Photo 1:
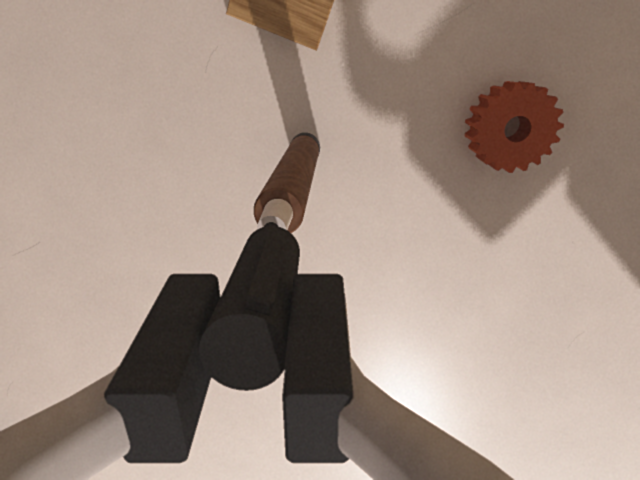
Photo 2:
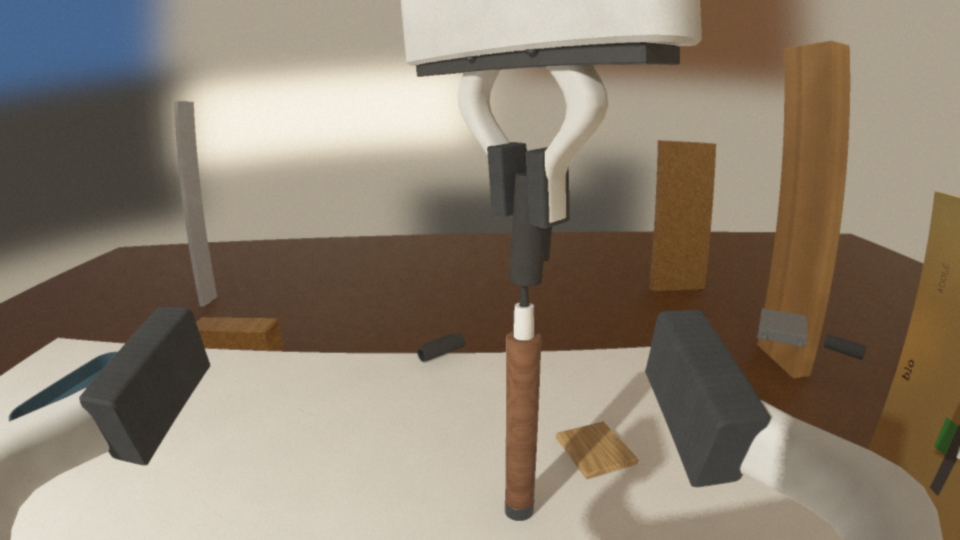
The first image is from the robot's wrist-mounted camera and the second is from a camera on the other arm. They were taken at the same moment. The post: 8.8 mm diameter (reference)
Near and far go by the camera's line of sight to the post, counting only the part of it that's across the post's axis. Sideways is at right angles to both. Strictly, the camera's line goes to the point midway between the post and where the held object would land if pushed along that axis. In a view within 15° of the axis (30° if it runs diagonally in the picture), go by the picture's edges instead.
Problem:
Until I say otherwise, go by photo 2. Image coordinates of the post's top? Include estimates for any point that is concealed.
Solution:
[524, 284]
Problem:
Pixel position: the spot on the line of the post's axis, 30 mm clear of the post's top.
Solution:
[524, 213]
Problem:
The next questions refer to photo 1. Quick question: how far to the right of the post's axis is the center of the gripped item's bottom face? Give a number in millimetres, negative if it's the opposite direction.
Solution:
2
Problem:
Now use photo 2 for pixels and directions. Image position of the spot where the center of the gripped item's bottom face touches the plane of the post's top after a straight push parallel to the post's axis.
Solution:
[525, 286]
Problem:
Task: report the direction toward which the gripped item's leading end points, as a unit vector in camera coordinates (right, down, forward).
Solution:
[-0.05, 0.95, 0.30]
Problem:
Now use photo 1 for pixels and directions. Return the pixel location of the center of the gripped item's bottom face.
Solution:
[272, 251]
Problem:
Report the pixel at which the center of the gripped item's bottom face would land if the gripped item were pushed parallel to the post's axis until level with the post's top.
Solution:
[273, 247]
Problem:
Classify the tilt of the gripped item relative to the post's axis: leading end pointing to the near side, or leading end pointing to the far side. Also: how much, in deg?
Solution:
far side, 4 degrees
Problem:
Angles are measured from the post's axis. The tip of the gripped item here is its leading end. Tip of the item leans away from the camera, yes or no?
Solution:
Yes
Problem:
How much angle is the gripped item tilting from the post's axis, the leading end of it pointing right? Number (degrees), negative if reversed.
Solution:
-1
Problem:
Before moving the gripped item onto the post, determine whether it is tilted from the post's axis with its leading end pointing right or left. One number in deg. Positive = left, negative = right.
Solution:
1
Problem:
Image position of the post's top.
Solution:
[265, 242]
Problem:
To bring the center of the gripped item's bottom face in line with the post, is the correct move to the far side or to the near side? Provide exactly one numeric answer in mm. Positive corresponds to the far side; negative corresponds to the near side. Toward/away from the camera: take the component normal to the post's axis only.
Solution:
-1
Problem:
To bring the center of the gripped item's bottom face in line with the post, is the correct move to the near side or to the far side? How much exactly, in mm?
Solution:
near side, 1 mm
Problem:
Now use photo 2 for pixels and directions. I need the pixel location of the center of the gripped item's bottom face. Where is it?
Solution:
[525, 281]
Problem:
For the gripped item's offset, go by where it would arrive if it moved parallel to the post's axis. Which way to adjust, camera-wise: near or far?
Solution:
Far.
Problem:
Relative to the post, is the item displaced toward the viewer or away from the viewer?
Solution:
Toward the viewer
